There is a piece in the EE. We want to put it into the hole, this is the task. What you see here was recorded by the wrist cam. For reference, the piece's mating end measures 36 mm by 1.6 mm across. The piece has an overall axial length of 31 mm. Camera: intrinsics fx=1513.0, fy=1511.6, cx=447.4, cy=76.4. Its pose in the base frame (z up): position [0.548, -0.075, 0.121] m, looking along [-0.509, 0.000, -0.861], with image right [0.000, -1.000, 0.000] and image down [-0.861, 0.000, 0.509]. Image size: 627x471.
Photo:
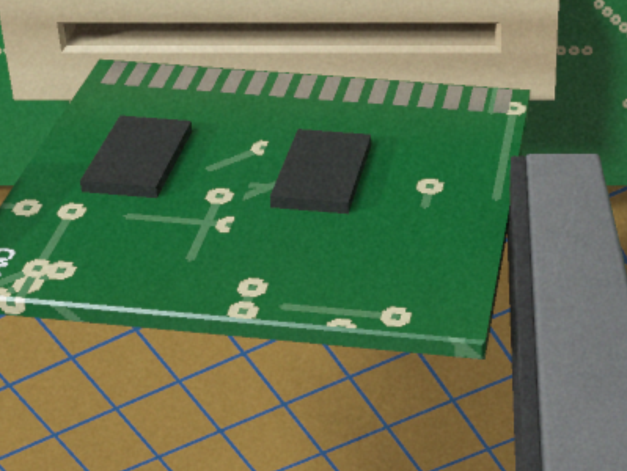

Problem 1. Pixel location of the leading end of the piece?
[312, 81]
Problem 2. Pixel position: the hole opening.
[280, 37]
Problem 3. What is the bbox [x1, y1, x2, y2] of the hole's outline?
[62, 26, 496, 48]
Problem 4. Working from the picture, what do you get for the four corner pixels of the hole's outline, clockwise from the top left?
[62, 26], [496, 26], [496, 48], [65, 48]
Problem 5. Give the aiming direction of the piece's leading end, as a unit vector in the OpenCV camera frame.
[0.14, -0.51, 0.85]
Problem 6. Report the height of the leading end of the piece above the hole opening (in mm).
4.8
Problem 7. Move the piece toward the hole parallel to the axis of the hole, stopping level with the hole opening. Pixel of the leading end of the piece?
[316, 52]
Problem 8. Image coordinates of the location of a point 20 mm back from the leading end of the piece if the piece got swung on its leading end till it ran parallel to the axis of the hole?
[290, 225]
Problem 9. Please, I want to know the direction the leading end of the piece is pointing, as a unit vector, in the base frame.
[0.00, -0.14, -0.99]
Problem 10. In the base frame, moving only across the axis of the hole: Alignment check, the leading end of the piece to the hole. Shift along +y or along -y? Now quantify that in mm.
3.0 mm +y
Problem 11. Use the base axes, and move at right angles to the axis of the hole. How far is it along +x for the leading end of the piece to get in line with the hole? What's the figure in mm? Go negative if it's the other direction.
1.5
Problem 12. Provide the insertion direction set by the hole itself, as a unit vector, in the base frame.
[0.00, 0.00, -1.00]
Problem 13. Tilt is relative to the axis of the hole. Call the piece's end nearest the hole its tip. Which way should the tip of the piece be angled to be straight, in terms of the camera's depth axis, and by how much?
Away from the camera, 2°
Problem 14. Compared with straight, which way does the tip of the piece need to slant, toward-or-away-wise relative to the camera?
Away from the camera
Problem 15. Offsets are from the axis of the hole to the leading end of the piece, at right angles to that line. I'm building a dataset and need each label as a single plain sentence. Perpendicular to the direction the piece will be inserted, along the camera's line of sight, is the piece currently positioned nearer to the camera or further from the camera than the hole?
It is positioned further from the camera.
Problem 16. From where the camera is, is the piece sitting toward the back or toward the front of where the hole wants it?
back
